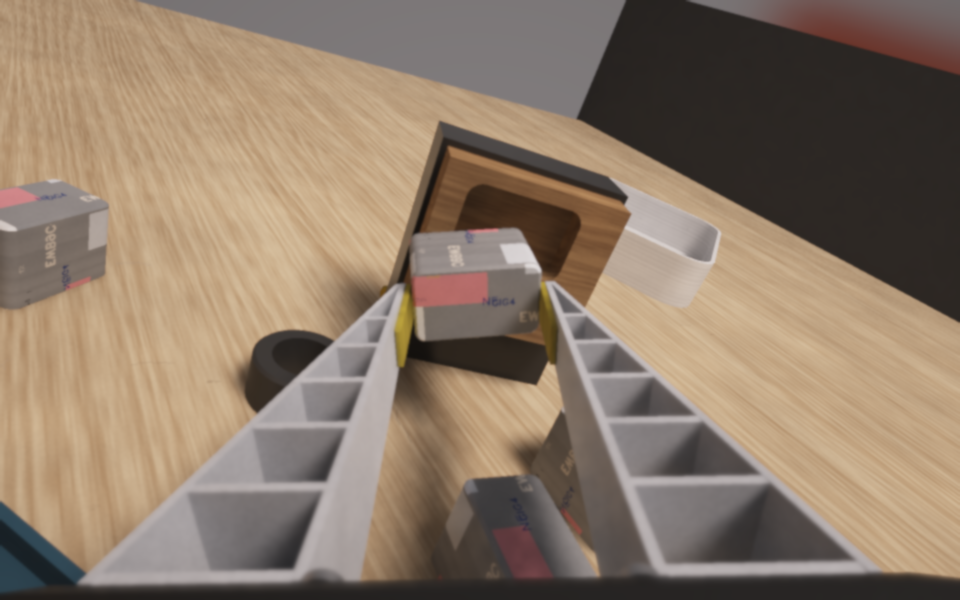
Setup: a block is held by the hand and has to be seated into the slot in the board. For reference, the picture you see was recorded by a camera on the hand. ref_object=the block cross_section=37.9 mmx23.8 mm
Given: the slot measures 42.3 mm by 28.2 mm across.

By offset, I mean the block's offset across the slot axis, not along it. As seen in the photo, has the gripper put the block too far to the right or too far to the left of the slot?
It has put it too far to the left.
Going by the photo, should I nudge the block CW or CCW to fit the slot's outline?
Nudge it 20° CW.
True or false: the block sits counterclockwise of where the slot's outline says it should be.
True.
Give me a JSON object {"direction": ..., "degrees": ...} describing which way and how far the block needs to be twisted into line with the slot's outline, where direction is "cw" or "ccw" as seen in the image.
{"direction": "cw", "degrees": 20}
